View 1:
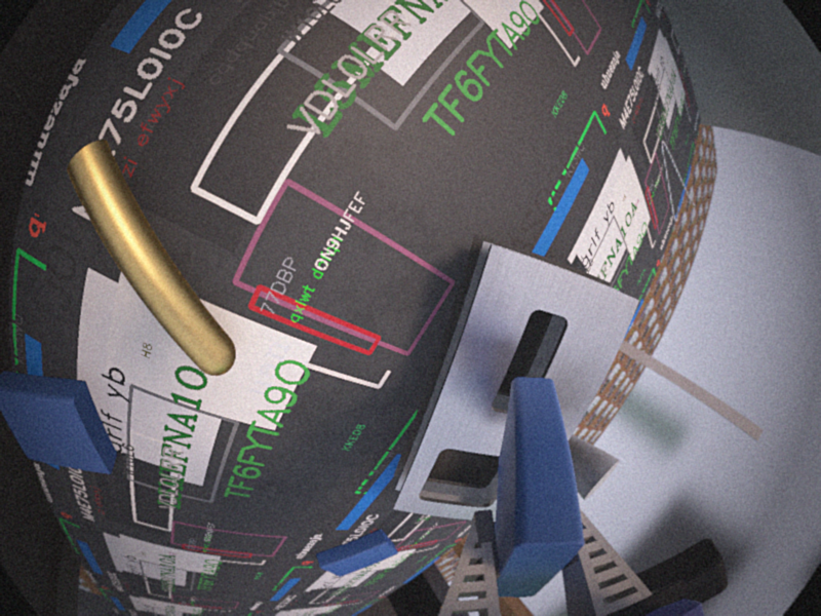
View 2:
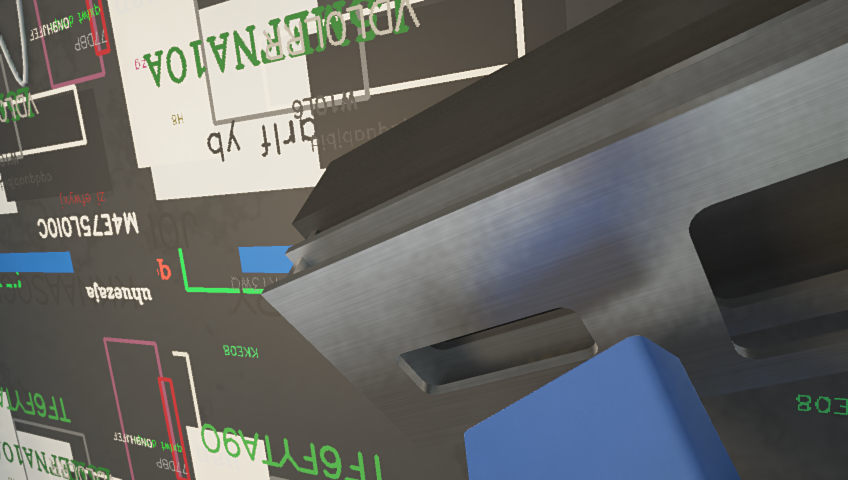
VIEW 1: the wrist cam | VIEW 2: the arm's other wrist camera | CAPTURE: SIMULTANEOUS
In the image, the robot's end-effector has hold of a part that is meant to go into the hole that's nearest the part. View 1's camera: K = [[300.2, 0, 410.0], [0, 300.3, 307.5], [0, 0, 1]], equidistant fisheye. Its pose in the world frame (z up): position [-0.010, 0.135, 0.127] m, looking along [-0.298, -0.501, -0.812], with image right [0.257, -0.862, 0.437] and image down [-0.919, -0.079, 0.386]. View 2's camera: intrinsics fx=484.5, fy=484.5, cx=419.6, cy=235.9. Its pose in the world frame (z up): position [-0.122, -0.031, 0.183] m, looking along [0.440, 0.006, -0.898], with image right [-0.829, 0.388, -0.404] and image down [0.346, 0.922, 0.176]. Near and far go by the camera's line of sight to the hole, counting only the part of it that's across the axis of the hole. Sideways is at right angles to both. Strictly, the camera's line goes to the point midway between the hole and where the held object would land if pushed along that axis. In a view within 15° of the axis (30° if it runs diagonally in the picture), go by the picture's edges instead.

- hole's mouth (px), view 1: (529, 367)
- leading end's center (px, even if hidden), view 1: (524, 424)
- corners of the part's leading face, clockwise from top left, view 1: (513, 377), (553, 378), (531, 461), (499, 460)
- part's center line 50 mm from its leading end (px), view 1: (528, 516)
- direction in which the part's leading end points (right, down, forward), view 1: [0.24, -0.36, 0.90]
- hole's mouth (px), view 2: (491, 356)
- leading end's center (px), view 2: (562, 399)
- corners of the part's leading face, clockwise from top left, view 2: (461, 433), (635, 332), (680, 360), (507, 449)
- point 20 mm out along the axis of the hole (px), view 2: (487, 415)
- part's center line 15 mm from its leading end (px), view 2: (579, 461)
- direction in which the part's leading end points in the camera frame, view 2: [-0.04, -0.67, 0.74]
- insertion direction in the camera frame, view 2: [0.16, -0.61, 0.78]
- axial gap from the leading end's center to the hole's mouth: 20.0 mm
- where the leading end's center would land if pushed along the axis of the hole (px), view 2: (557, 337)
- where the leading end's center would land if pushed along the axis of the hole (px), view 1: (514, 401)

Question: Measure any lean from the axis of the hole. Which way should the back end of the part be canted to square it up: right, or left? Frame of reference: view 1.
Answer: It should be canted right.

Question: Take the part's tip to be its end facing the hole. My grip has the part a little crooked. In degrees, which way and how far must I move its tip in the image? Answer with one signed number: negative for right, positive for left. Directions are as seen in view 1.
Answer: 12°

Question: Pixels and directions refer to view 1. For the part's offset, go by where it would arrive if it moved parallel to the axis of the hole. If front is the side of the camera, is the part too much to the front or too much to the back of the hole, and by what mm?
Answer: Too much to the back, 14.4 mm.

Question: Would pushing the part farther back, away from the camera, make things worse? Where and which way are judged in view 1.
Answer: Yes

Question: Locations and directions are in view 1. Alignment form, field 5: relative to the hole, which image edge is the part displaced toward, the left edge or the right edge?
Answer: Left edge

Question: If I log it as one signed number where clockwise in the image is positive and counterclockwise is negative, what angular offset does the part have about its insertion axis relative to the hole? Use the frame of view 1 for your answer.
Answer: -18°

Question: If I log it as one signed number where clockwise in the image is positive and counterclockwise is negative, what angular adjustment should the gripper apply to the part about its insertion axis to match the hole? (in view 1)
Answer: 18°

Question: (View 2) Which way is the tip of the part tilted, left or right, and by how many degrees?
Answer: Left, 11 degrees

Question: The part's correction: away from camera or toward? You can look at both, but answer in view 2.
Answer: Away from the camera.

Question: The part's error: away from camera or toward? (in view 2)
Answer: Toward the camera.
